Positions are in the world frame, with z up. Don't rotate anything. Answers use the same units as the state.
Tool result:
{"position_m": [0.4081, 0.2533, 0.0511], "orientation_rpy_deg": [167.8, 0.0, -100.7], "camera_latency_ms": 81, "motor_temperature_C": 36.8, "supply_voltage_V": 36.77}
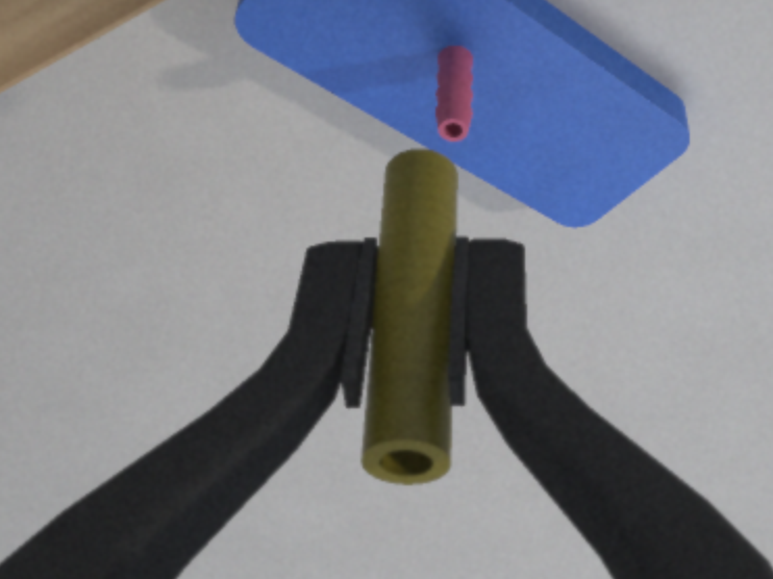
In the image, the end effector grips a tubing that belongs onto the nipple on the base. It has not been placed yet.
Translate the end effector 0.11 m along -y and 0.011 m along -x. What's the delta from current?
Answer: [-0.0110, -0.1100, 0.0000]
